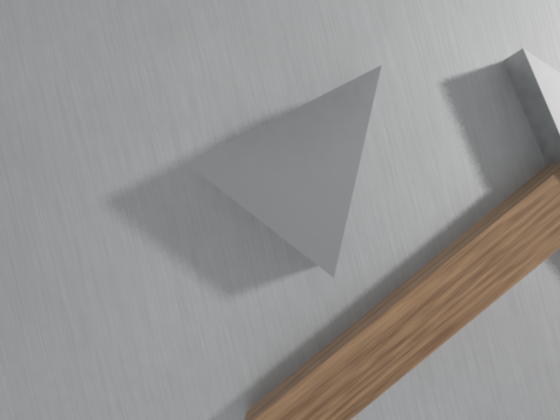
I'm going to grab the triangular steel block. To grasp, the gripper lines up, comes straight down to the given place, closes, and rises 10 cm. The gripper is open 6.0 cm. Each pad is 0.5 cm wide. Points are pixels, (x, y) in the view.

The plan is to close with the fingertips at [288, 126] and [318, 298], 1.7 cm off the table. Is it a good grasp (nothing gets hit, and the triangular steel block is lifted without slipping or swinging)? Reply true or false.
false
